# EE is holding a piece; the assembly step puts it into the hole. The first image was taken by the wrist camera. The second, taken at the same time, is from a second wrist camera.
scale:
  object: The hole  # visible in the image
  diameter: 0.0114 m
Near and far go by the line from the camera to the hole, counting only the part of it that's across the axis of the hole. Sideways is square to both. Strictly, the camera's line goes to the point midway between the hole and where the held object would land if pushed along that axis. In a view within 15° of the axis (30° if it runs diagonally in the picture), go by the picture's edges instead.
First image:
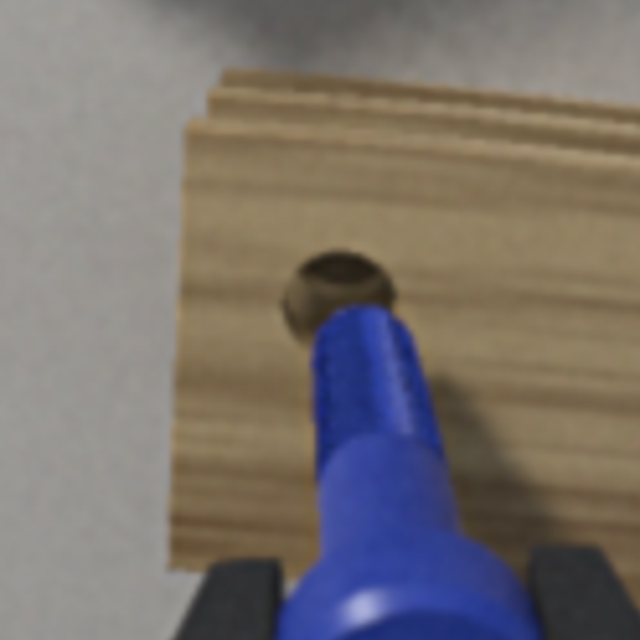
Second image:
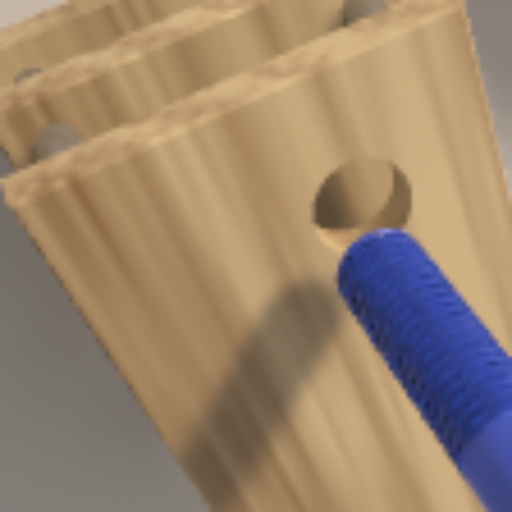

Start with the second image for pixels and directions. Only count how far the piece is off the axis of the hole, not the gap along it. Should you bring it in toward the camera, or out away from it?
In toward the camera

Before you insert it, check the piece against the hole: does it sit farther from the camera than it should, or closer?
Farther

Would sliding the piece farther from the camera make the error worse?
Yes

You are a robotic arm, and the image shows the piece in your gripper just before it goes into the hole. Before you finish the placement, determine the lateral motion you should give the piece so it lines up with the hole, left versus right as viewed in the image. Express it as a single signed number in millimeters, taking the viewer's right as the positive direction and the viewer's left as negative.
+2.5 mm

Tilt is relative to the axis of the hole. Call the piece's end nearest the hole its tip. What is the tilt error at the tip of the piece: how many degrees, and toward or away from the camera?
3° toward the camera

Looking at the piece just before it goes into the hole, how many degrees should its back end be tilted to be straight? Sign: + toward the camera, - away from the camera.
+3°
